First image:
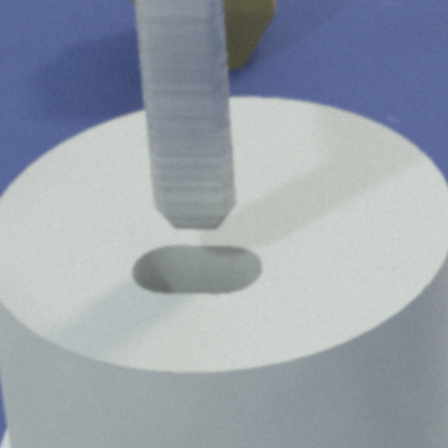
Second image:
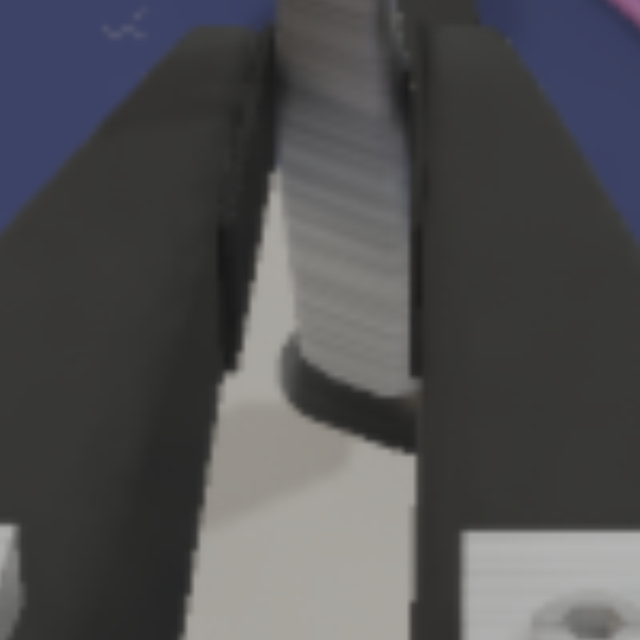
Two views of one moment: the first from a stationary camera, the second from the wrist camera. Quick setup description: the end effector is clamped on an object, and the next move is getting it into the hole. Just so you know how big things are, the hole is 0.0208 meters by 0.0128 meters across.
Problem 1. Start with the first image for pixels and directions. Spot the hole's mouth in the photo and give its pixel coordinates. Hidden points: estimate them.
x=197, y=269
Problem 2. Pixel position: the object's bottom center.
x=196, y=224
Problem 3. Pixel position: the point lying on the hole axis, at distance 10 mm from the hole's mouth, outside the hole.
x=193, y=217
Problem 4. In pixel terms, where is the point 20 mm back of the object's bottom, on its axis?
x=188, y=116
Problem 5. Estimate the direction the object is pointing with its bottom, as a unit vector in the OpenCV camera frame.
[0.00, 0.89, 0.46]
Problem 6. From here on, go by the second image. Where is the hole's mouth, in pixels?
x=376, y=382
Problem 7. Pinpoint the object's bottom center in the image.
x=364, y=374
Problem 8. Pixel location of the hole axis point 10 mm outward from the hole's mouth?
x=373, y=337
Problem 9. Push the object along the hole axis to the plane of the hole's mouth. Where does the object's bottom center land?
x=366, y=404
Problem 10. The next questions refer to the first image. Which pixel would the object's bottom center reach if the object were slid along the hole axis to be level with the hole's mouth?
x=199, y=259
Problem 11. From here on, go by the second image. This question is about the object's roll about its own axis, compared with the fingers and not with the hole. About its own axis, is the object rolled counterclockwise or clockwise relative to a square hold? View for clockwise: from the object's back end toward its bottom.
Clockwise
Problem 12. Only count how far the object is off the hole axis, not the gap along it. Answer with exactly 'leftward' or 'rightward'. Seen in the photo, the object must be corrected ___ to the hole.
rightward
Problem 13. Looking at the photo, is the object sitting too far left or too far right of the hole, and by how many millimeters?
Too far left, 1.1 mm
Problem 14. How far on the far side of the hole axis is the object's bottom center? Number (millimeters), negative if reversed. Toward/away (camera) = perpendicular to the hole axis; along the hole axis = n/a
-2.4
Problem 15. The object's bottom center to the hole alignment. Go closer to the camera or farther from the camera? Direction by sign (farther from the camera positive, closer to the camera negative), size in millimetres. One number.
2.4
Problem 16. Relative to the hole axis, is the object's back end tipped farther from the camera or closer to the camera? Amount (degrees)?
0 degrees
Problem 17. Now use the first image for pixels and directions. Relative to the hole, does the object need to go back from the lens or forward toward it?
Forward toward the lens, 2.6 mm.
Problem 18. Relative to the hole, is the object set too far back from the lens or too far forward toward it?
Too far back from the lens, 2.6 mm.
